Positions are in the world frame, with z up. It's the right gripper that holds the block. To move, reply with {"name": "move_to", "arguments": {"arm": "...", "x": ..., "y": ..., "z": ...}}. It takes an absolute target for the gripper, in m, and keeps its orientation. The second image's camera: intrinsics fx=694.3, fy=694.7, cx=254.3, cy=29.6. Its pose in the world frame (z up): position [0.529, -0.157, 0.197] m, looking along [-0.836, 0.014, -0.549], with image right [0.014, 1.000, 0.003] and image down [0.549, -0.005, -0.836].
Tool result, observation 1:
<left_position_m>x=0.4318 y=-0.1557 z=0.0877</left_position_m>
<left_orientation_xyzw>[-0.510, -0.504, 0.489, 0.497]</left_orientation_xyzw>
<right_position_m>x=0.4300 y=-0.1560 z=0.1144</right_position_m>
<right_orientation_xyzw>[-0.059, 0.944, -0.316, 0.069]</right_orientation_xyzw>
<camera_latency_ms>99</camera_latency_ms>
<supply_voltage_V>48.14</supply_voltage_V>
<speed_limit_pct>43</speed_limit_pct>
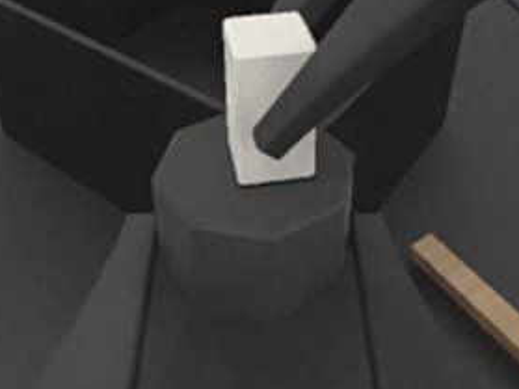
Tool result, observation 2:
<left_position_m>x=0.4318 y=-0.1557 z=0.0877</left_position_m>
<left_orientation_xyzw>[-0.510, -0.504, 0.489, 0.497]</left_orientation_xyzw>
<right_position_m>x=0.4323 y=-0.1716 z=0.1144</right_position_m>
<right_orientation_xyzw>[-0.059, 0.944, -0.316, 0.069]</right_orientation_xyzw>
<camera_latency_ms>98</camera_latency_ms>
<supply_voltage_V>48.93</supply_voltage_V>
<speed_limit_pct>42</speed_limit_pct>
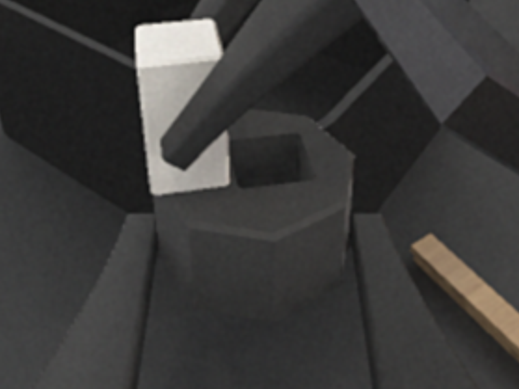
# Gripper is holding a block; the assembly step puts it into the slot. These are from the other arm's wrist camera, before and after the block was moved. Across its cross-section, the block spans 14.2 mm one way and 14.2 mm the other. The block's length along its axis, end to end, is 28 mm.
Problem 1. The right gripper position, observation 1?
x=0.4300 y=-0.1560 z=0.1144
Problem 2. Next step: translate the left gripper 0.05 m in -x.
{"name": "move_to", "arguments": {"arm": "left", "x": 0.3818, "y": -0.1557, "z": 0.0877}}
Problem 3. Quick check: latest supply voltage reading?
48.93 V
